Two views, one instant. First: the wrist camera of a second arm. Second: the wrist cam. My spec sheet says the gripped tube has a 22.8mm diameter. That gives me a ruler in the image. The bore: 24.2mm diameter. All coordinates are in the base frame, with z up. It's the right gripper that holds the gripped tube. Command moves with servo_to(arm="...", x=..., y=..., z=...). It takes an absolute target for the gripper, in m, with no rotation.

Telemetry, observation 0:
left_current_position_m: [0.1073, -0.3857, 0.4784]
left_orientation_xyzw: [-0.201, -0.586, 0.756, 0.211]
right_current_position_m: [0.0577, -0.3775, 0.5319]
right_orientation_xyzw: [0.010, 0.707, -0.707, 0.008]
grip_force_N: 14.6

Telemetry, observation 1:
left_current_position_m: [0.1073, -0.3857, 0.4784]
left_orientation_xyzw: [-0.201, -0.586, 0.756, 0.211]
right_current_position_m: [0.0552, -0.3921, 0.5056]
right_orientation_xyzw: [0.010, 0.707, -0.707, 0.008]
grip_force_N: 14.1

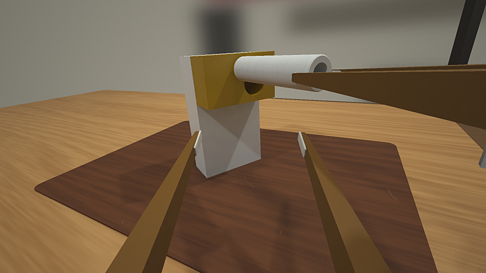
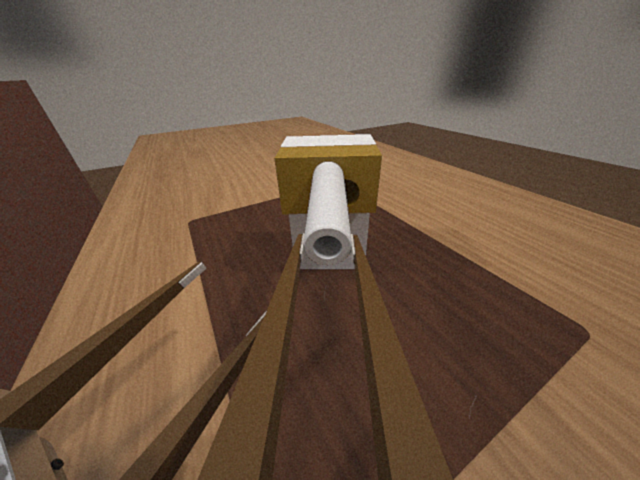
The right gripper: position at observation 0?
[0.0577, -0.3775, 0.5319]
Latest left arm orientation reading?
[-0.201, -0.586, 0.756, 0.211]
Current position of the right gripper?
[0.0552, -0.3921, 0.5056]
